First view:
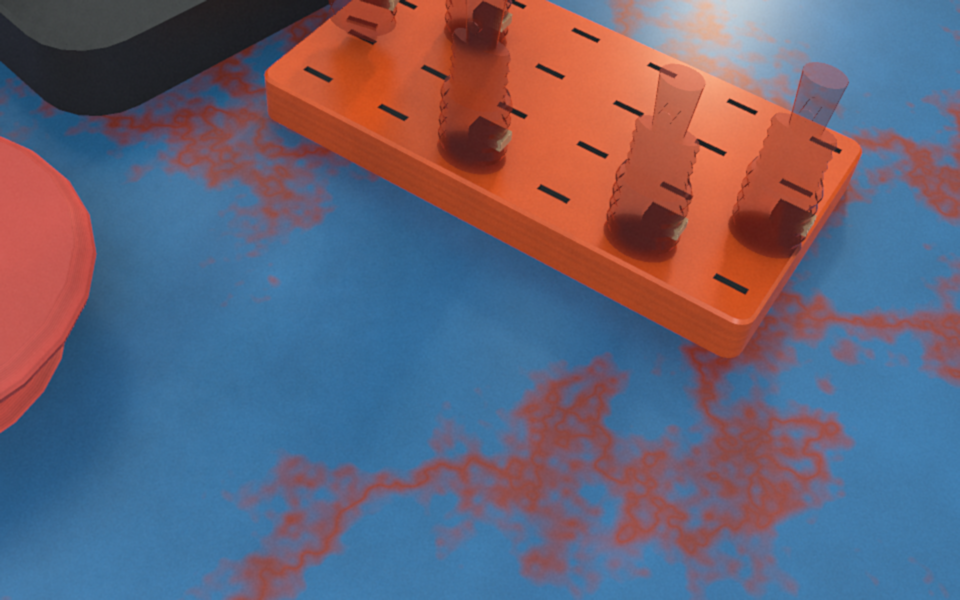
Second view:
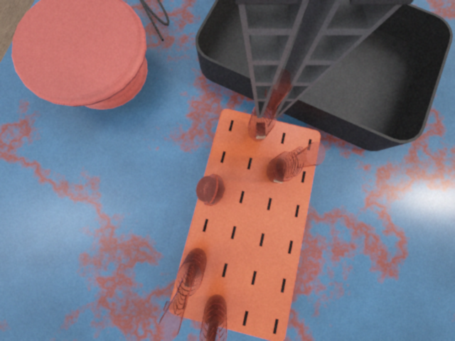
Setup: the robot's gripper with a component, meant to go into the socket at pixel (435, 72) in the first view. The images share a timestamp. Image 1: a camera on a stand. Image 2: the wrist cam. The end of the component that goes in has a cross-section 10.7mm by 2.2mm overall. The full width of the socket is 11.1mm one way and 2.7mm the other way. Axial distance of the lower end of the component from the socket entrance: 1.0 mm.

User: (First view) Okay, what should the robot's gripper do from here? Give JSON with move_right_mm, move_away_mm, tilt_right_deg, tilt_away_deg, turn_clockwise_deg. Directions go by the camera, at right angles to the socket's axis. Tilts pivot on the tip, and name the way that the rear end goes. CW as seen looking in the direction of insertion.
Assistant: {"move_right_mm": 25.8, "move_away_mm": -16.5, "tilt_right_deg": -1, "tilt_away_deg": 1, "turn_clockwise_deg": 14}
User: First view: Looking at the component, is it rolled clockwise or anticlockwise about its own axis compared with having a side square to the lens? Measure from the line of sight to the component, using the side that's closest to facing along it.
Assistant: Clockwise
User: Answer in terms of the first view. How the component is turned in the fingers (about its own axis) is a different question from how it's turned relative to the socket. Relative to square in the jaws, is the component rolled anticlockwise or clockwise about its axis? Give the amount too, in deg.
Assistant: 0°
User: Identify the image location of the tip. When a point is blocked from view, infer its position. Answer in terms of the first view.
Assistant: [361, 36]
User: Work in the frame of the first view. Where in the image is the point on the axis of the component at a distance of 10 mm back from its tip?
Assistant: [362, 13]
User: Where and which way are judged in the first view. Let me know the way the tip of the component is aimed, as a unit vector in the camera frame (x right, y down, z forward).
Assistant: [-0.10, 0.61, 0.79]
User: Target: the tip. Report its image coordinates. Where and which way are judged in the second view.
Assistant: [256, 131]
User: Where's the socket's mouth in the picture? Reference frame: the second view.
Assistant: [249, 163]
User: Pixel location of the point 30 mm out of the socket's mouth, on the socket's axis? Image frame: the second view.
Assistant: [255, 156]
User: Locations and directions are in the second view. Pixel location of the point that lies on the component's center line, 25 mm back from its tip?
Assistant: [262, 120]
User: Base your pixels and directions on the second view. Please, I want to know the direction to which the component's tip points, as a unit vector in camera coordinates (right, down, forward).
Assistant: [0.00, 0.10, 0.99]
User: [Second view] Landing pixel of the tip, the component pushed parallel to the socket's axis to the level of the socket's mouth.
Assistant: [256, 132]
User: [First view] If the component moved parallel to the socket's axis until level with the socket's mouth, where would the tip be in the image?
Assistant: [361, 38]
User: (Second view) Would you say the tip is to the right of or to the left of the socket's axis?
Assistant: Right
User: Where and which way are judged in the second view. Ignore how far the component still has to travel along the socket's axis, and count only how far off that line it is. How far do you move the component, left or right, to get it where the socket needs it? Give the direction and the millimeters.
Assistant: 6.5 mm left
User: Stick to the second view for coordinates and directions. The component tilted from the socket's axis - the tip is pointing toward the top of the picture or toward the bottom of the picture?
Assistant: Up
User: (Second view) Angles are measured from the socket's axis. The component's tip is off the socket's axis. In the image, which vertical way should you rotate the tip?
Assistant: Down
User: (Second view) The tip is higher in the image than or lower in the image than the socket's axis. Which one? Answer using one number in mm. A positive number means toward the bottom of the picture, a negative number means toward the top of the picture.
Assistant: -29.9
